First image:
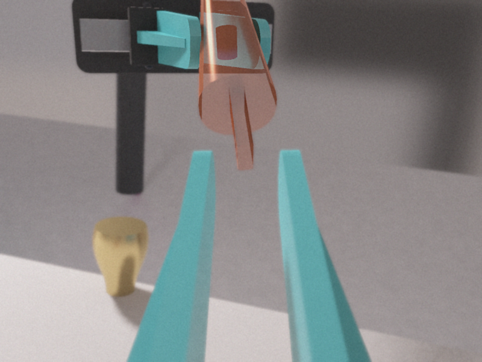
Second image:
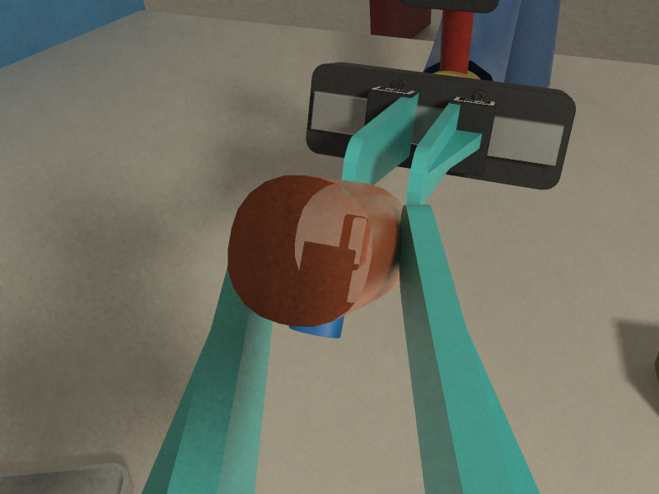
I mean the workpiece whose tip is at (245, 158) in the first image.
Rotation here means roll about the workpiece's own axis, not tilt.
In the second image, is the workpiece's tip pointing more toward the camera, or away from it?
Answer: away
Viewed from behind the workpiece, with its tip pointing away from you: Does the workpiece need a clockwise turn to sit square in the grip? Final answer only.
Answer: no
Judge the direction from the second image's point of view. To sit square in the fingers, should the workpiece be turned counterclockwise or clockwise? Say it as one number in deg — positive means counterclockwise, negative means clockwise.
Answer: 10.8
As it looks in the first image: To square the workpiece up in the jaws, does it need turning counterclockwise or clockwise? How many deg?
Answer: 10.8 degrees clockwise
